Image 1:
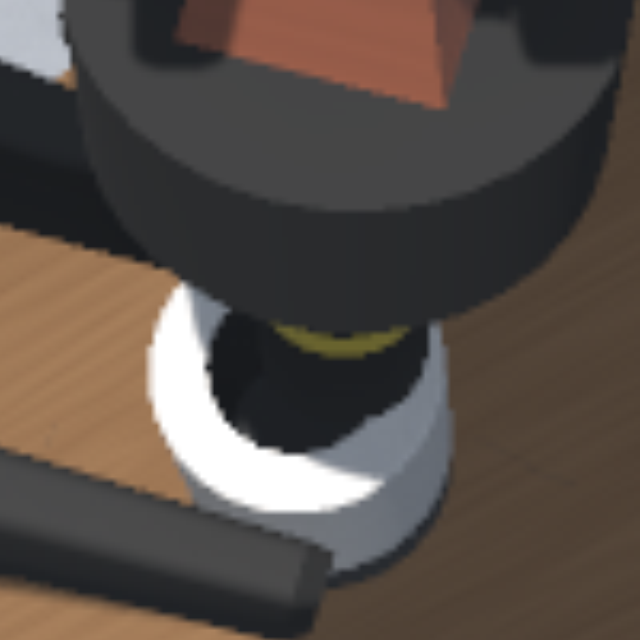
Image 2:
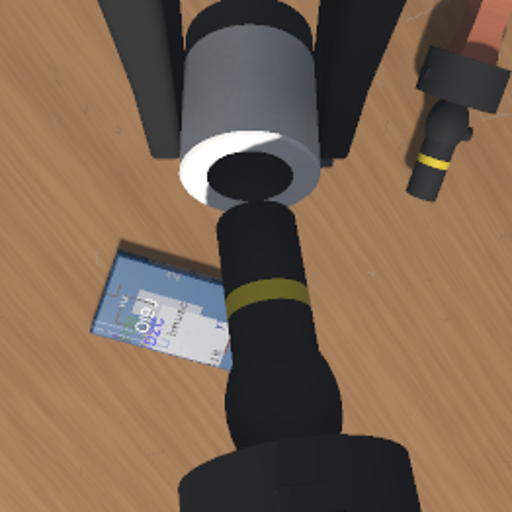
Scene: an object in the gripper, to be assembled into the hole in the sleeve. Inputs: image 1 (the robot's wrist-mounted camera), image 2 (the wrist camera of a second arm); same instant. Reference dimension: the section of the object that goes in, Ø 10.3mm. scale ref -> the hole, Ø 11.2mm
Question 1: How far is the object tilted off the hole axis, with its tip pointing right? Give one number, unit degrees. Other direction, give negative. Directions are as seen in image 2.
-6.9
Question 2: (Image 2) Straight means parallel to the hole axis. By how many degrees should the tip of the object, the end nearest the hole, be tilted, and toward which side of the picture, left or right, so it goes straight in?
6.9° to the right
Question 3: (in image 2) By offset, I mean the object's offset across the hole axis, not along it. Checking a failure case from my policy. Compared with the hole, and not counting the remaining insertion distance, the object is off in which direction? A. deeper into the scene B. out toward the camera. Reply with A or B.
A
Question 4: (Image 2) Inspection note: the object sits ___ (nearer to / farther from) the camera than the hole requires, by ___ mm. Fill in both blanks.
Farther from, 3.1 mm
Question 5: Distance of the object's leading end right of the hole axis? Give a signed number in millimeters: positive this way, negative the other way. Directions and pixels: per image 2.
0.6
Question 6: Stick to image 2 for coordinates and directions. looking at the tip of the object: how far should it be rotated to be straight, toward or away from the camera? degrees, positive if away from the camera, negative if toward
+1.7°
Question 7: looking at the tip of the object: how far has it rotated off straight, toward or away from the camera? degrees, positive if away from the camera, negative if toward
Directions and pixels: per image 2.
-1.7°
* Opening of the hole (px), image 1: x=296, y=365
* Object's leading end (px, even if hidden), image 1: x=342, y=346
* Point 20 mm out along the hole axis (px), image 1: x=271, y=268
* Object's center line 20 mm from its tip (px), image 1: x=344, y=206
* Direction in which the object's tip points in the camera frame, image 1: [-0.01, 0.46, 0.89]
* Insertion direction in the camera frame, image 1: [0.05, 0.36, 0.93]
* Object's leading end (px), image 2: x=255, y=220
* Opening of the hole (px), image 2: x=249, y=177
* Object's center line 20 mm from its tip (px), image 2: x=277, y=365
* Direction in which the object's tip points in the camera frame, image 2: [-0.12, -0.83, 0.54]
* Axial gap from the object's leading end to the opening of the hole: 4.8 mm
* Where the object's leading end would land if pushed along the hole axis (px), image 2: x=254, y=190
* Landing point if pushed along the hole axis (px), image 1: x=346, y=367
